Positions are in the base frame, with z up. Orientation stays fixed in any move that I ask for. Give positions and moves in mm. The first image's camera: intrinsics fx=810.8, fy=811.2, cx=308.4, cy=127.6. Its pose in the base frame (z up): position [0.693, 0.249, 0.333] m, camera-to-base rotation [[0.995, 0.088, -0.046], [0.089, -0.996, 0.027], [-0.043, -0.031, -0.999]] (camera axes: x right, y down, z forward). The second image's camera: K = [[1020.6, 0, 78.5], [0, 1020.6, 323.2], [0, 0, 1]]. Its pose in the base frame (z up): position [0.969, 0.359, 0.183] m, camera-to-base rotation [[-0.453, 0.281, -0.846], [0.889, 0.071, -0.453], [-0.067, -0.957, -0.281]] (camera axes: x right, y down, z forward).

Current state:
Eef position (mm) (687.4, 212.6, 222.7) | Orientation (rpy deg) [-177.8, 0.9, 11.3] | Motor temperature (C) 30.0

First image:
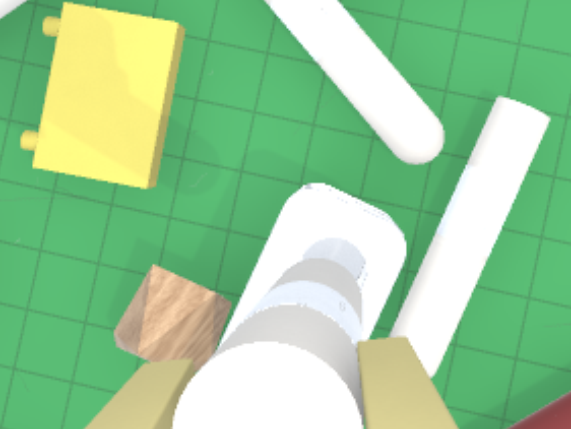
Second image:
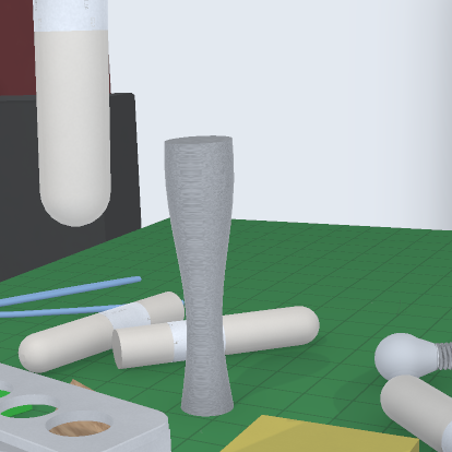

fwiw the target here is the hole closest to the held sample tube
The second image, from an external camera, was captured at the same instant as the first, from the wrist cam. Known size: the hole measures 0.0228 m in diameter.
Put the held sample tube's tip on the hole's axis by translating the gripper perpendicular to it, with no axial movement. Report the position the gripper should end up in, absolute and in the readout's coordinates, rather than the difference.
(690.2, 210.1, 222.7)

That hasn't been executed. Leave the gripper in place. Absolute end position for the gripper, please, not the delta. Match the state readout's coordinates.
(687.4, 212.6, 222.7)
